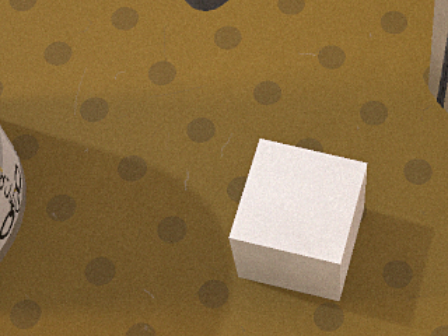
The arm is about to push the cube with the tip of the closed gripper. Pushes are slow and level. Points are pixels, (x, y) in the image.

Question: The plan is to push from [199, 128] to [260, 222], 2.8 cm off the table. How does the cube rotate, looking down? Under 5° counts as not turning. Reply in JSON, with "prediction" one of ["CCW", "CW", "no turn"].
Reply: {"prediction": "CCW"}
